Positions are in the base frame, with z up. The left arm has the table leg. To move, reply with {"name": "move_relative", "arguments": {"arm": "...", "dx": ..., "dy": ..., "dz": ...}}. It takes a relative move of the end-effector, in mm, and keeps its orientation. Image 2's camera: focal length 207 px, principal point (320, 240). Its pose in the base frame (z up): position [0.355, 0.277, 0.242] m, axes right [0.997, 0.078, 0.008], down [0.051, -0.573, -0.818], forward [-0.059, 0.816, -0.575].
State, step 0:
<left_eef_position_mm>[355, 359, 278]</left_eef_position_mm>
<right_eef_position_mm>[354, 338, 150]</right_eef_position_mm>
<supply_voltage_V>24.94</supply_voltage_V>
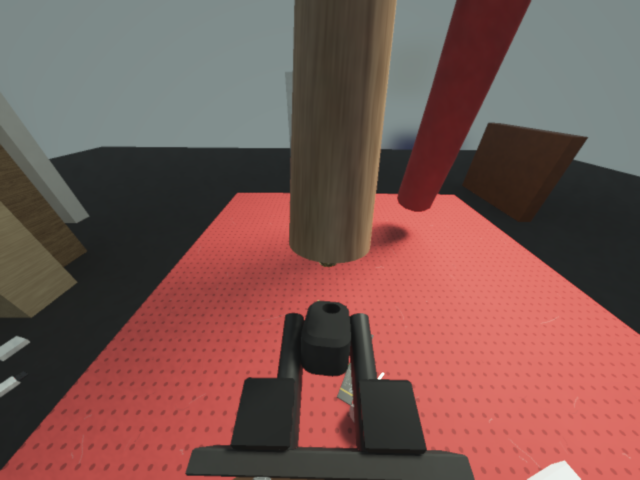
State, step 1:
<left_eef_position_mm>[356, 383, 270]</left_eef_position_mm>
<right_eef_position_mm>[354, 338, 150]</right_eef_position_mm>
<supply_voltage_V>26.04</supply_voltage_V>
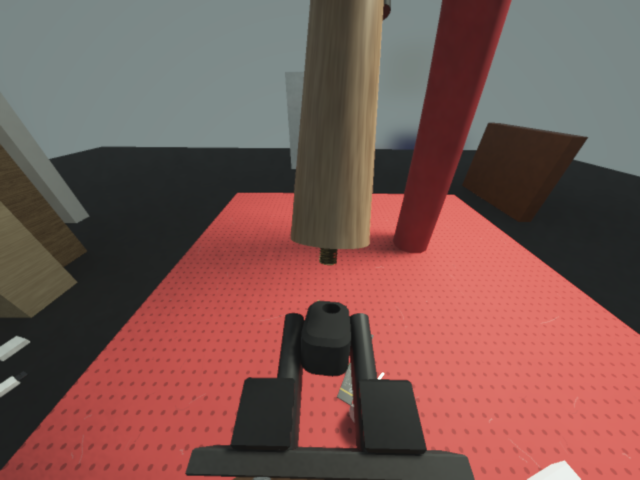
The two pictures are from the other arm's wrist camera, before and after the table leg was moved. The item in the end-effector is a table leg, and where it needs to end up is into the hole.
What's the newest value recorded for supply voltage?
26.04 V

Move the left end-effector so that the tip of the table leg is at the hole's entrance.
{"name": "move_relative", "arguments": {"arm": "left", "dx": 3, "dy": -4, "dz": -26}}
